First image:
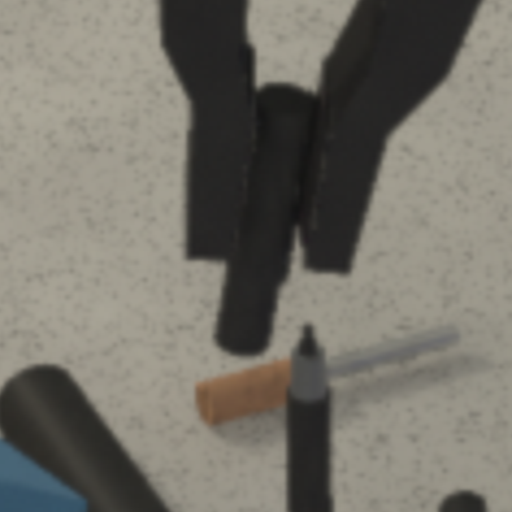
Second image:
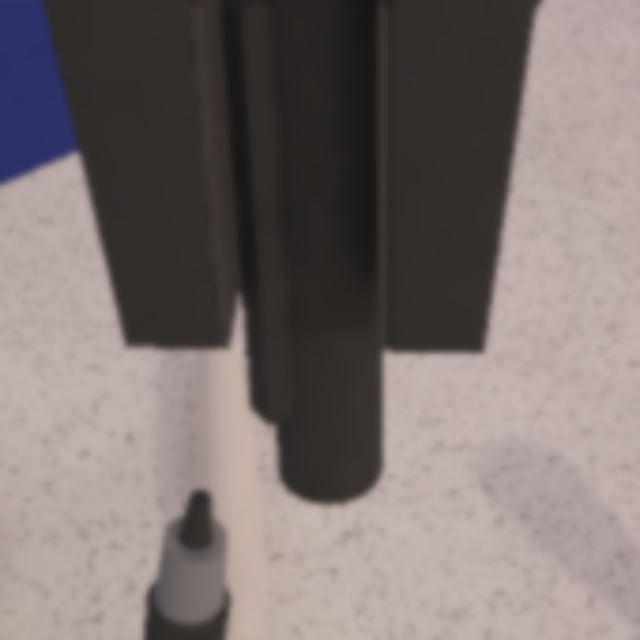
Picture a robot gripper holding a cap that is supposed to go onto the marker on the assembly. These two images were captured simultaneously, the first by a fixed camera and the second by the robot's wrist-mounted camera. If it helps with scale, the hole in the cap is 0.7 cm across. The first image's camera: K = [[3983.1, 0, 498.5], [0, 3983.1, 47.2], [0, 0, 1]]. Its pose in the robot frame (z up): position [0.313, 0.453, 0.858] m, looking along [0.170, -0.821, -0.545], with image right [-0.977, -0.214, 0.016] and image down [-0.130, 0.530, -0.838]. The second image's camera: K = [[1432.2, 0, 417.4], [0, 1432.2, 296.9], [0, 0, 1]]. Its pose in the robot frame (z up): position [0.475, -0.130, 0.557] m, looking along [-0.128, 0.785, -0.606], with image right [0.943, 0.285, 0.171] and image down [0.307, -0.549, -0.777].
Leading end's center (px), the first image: (241, 341)
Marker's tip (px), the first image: (308, 326)
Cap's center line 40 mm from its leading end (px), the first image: (277, 138)
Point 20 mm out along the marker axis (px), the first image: (306, 226)
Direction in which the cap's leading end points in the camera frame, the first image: [-0.17, 0.83, 0.53]
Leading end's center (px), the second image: (330, 469)
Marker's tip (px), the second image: (200, 497)
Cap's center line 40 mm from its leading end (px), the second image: (317, 64)
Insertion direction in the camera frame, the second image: [-0.17, 0.78, 0.61]
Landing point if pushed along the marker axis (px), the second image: (329, 476)
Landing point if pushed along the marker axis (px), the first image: (241, 345)
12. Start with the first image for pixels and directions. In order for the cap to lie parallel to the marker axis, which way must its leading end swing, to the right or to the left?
Right
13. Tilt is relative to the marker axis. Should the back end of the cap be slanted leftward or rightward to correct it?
It should be slanted leftward.
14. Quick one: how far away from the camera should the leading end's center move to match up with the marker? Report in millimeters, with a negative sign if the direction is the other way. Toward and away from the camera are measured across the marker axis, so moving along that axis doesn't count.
4.6
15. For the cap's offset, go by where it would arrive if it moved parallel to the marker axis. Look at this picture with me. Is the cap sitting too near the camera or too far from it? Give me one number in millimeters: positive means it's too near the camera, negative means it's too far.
+4.6 mm
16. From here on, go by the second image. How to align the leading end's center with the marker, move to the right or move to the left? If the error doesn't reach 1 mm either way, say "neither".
Left
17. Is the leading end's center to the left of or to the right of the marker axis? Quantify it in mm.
Right, 10.7 mm
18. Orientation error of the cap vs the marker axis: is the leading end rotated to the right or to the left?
Right
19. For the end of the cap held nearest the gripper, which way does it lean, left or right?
left
